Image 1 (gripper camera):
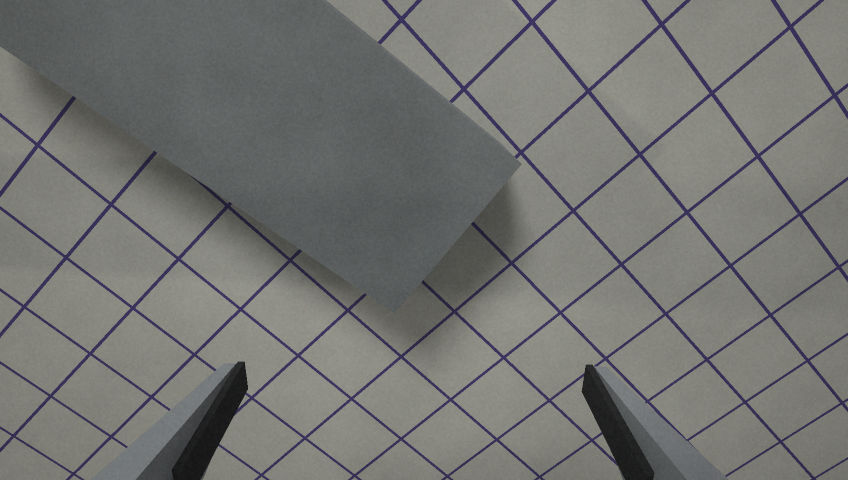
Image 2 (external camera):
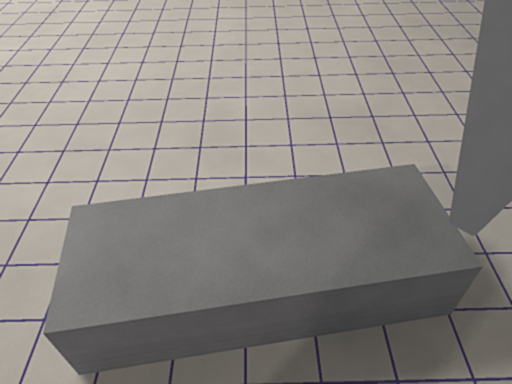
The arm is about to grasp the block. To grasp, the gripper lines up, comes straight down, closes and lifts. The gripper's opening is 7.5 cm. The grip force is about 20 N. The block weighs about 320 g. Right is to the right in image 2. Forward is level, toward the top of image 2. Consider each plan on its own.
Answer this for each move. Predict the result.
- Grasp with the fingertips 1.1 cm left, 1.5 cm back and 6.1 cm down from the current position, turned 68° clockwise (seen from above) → A finger hits the block on the way in.
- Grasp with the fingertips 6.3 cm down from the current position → It slips out as the fingers close.
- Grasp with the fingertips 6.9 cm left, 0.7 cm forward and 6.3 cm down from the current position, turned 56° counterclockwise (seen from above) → It's held firmly, and lifts cleanly.
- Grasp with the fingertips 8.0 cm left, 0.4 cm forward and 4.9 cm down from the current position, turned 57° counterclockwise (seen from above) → It's held firmly, and lifts cleanly.
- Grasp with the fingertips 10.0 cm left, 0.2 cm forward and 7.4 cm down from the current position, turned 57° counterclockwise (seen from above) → It's held firmly, and lifts cleanly.
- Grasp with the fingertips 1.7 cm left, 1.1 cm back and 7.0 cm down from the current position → It slips out as the fingers close.
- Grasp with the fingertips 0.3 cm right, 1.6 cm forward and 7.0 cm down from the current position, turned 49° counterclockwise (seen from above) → A finger catches its edge, and pushes it aside.
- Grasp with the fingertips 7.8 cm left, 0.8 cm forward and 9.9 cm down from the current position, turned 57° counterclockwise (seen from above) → A finger hits the table on the way in.
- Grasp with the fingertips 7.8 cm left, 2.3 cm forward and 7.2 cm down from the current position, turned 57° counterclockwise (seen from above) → A finger hits the block on the way in.
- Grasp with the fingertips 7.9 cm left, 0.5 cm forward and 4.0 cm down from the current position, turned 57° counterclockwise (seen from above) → The fingers miss it, and close on air.
